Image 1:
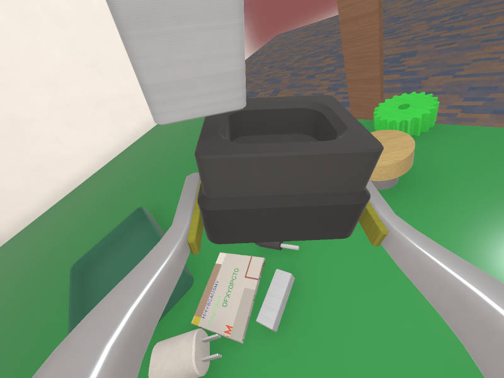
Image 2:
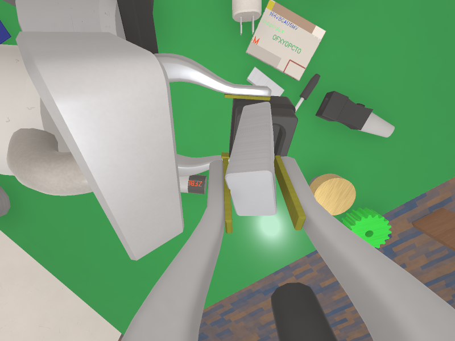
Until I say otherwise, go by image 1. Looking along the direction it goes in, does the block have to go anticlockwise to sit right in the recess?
No
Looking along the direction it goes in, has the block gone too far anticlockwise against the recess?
Yes
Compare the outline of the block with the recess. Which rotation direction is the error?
Counterclockwise
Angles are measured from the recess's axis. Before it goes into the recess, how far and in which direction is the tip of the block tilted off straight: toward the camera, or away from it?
8.1° away from the camera
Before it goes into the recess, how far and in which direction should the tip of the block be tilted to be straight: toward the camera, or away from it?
8.1° toward the camera
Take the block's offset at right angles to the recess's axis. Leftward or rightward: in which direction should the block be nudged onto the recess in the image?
Rightward
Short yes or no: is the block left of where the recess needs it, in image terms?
Yes
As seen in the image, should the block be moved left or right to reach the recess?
Right
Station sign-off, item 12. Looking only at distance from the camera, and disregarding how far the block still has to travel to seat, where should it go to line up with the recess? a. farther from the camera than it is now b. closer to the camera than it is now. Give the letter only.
a
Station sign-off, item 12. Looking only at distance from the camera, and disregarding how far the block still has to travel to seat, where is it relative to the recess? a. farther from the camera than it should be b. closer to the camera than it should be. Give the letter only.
b
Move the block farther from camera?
Yes
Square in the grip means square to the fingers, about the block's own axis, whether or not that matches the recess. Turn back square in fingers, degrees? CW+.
+11.8°
